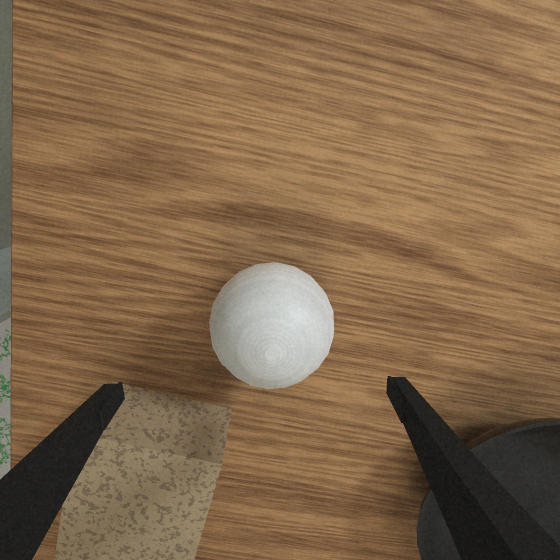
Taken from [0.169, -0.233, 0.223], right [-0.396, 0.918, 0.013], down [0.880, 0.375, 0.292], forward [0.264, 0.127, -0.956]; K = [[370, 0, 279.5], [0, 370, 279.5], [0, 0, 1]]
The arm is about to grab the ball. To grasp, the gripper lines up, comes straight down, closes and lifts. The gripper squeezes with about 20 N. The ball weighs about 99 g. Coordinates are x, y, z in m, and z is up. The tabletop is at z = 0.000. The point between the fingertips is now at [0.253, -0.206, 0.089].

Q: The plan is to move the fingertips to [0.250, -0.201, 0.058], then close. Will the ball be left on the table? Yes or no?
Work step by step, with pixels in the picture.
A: Open fingertips: [161, 352] and [381, 347]
Their height above the table: 0.058 m
Way in: clear.
The fingers overlap it by 0.011 m from their tips.
They meet a corner or a slope.
That's too steep for friction to hold.
Answer: Yes

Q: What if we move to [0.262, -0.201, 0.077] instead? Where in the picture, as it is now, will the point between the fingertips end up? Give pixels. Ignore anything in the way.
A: [259, 392]

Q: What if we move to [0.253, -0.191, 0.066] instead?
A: [287, 370]

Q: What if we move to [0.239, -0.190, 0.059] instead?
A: [301, 340]

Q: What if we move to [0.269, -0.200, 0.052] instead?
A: [259, 377]
